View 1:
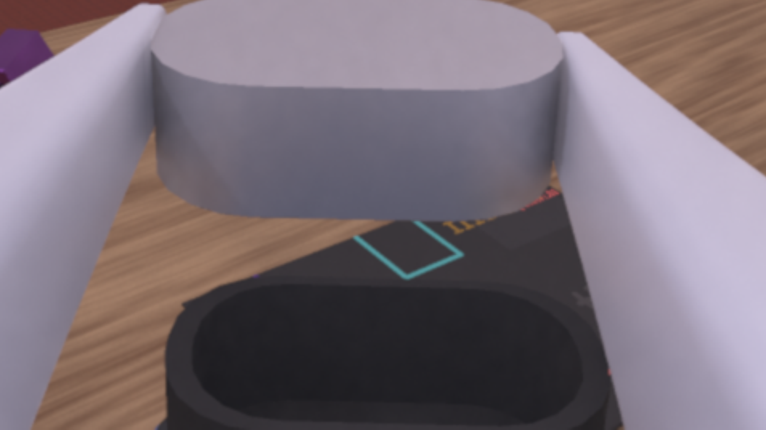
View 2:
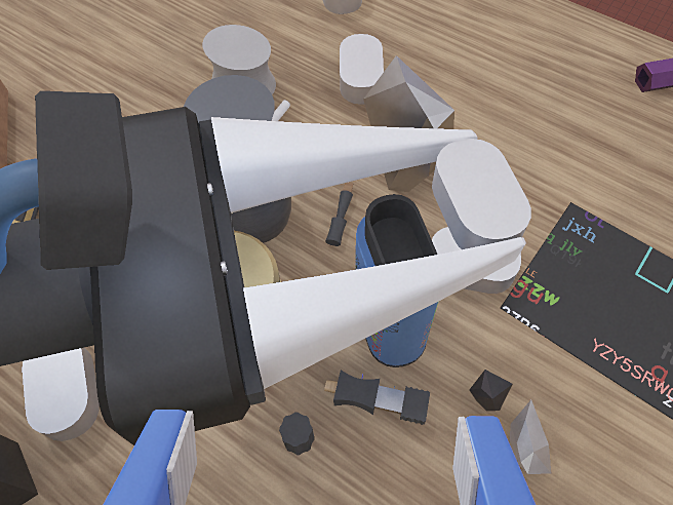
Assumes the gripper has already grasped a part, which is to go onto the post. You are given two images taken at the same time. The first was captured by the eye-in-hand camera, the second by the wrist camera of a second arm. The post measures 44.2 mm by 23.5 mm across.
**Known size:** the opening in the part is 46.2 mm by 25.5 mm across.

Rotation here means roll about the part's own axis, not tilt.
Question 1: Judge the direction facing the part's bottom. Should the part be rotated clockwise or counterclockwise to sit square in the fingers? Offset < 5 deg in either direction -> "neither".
neither
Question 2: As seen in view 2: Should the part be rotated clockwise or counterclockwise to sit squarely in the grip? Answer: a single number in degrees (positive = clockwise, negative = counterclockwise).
2
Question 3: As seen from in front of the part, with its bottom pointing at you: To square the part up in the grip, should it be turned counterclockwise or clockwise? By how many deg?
Counterclockwise, 2 deg
